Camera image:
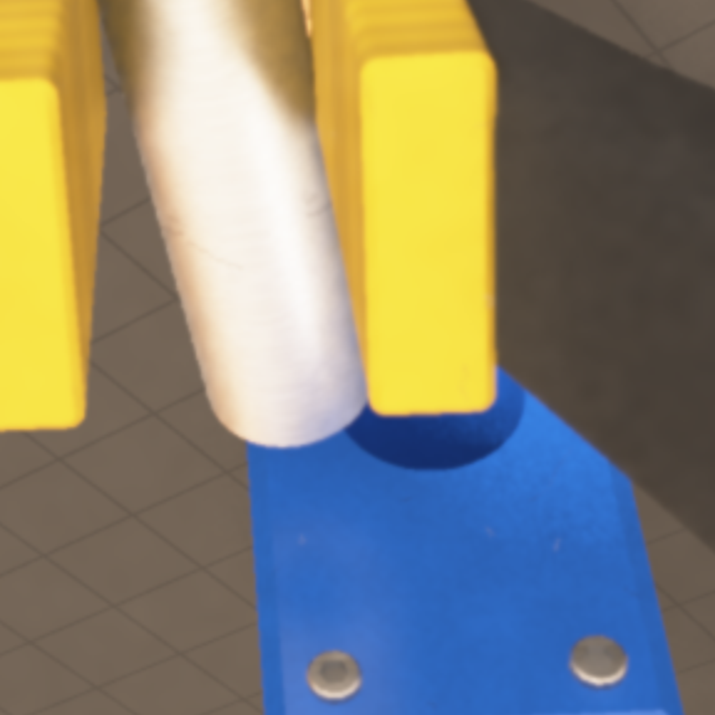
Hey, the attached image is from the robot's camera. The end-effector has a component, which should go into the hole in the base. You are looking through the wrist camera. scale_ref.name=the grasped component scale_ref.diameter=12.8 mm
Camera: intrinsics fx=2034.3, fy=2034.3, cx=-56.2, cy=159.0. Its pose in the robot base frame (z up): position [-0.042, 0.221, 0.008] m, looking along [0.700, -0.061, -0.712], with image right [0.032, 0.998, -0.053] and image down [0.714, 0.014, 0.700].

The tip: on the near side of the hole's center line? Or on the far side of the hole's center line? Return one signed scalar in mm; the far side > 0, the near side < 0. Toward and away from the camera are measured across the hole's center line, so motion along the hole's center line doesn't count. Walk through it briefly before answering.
Tip at x=289, y=379, hole at x=428, y=395
Gap along the axis ≈ 13.8 mm
Pushed straight in, it lands at x=302, y=486
Its miss has a component of 84.7 px to the near side
Scale that way ≈ 9.72 px/mm
Offset = 84.7 / 9.72 = 8.7 mm
=> -8.7
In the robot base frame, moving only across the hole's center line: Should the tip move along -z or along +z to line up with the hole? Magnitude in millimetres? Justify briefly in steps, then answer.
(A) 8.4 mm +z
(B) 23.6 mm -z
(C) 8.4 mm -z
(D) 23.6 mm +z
Move right ≈ 10.8 mm, along [-0.16, 0.99, 0.03]
Move to the far side ≈ 8.7 mm, along [0.00, 0.03, -1.00]
z: 10.8 × 0.03 + 8.7 × -1.0 = -8.4 mm
=> C
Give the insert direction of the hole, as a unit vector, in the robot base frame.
[0.99, 0.16, 0.00]
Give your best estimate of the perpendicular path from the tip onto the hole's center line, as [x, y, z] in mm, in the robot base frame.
[-1.7, 10.9, -8.4]
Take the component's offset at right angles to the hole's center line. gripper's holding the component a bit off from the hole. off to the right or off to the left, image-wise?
to the left
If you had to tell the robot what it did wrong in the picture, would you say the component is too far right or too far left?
I'd say it's too far left.
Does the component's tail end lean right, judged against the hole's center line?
no
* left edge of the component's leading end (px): x=207, y=387
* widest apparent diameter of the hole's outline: 191 px
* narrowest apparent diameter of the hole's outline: 146 px
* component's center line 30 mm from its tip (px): x=223, y=99
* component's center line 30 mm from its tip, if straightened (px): x=256, y=95
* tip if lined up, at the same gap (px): x=423, y=285
